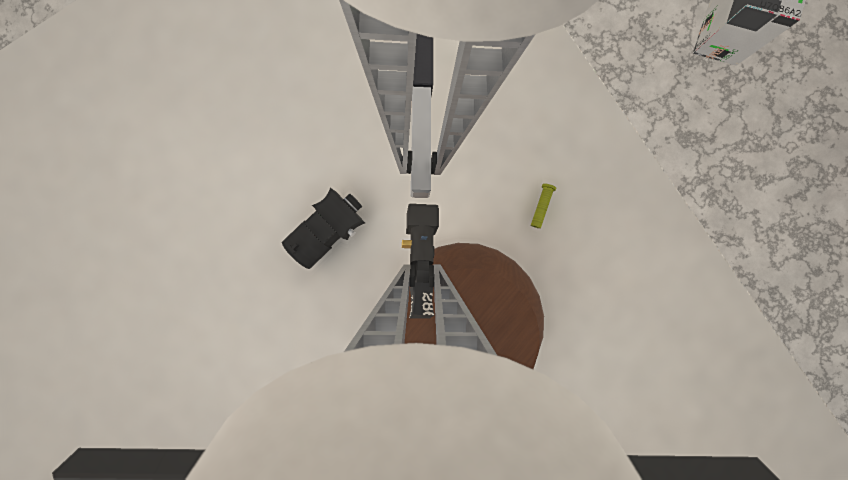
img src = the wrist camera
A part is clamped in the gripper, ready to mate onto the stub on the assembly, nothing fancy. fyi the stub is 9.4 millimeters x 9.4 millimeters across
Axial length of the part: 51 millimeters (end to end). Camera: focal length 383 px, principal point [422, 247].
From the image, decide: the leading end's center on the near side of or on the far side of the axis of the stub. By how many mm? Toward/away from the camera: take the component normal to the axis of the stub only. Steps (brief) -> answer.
Leading end at [422, 209], stub at [420, 195]
Gap along the axis ≈ 7.6 mm
Pushed straight on, it lands at [422, 194]
Its miss has a component of 0.8 px to the near side
Scale that way ≈ 0.73 px/mm
Offset = 0.8 / 0.73 = 1.1 mm
Answer: near side, 1.1 mm
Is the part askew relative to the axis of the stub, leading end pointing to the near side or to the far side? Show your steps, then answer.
If it were straight, the part would be seen about 71° from end-on
It's seen about 69° from end-on
Its back end leans 71 - 69 = 2° to the near side, so its leading end points to the far side
Answer: far side
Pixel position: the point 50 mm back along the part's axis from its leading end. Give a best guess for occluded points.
[421, 314]
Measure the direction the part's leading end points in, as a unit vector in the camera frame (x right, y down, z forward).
[0.01, -0.96, 0.27]
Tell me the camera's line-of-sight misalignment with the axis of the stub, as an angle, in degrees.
69°
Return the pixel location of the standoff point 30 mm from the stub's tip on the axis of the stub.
[419, 255]
